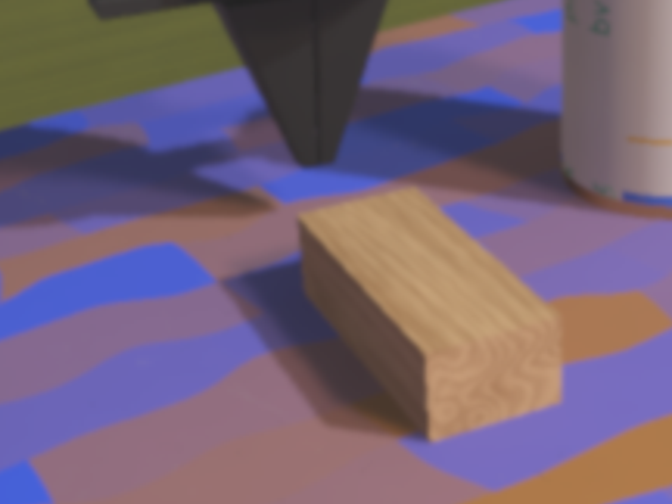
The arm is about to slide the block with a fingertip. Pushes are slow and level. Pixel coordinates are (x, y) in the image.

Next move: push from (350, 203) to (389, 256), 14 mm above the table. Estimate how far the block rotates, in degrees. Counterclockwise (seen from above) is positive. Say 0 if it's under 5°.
0
